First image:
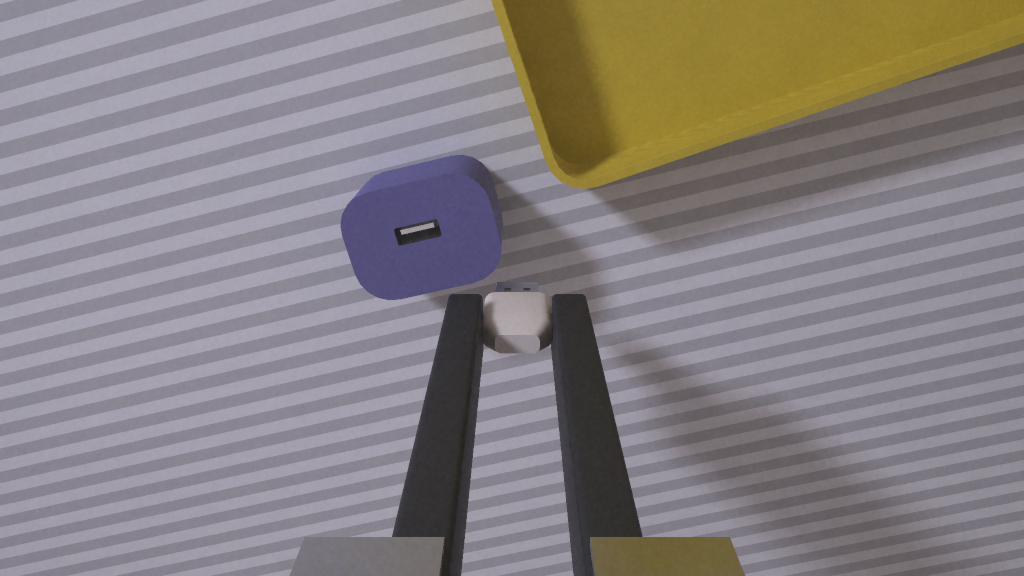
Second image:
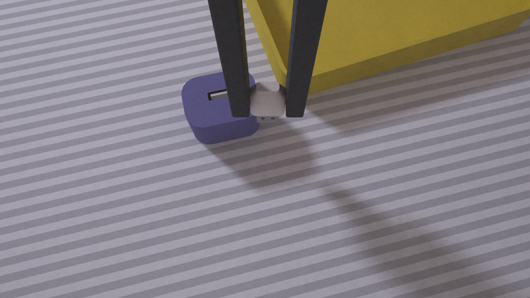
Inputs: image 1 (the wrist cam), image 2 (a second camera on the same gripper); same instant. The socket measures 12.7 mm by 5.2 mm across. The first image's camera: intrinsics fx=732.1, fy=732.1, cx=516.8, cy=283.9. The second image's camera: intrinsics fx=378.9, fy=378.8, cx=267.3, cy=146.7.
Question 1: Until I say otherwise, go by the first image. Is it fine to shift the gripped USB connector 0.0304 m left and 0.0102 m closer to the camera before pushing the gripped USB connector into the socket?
Not yet. Twist the gripped USB connector 13 degrees counterclockwise, as seen from its tail end. Then make that move, and push it straight in.
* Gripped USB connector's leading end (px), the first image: [517, 289]
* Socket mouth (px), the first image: [417, 232]
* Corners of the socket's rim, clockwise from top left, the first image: [393, 228], [437, 218], [442, 236], [398, 246]
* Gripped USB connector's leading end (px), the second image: [267, 119]
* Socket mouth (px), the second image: [218, 94]
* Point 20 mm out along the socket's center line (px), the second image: [214, 76]
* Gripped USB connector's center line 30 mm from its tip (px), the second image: [267, 93]
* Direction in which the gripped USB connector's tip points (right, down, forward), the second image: [0.00, 0.34, 0.94]
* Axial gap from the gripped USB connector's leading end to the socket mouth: 0.0021 m
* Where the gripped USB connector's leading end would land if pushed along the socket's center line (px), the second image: [267, 120]
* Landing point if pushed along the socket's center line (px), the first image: [517, 286]
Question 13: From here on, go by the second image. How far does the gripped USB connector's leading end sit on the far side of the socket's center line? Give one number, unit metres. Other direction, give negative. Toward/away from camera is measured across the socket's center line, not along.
-0.0201
